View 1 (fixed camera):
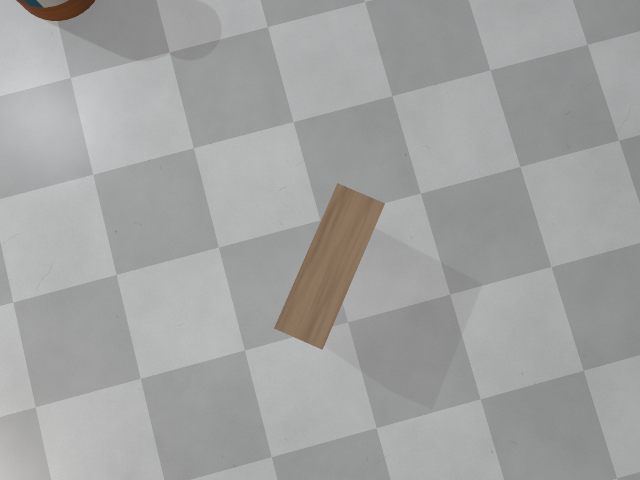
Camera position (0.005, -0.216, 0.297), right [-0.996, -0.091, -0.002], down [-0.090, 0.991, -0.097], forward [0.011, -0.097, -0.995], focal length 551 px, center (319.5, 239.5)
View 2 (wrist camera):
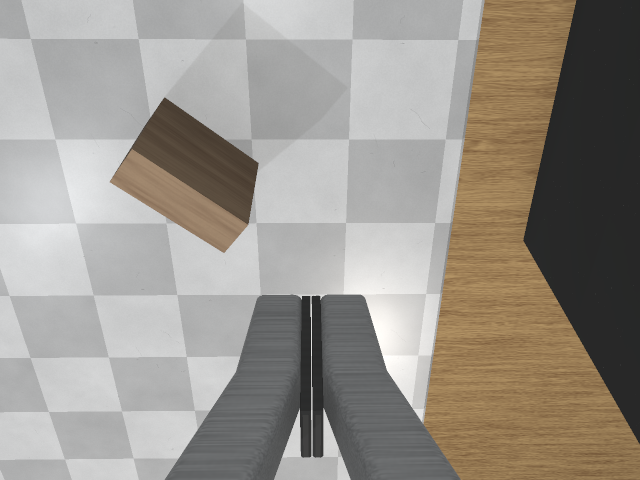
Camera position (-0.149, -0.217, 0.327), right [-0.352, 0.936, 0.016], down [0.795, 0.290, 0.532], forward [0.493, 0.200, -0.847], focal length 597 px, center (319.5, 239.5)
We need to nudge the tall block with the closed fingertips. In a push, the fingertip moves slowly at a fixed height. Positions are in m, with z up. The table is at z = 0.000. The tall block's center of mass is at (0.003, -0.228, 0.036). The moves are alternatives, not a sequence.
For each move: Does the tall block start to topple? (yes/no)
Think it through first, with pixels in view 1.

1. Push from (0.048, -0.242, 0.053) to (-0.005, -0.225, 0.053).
Center of mass: (328, 269)
Path: (231, 225) to (346, 275)
The push is 0.053 m up, and the edge of the base is 0.011 m past the center of mass.
Tipping takes table friction over about 0.2, and most tables have more.
Answer: yes

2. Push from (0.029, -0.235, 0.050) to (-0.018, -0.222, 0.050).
Center of mass: (328, 269)
Path: (271, 245) to (374, 285)
The push is 0.050 m up, and the edge of the base is 0.011 m past the center of mass.
Tipping takes table friction over about 0.2, and most tables have more.
Answer: yes
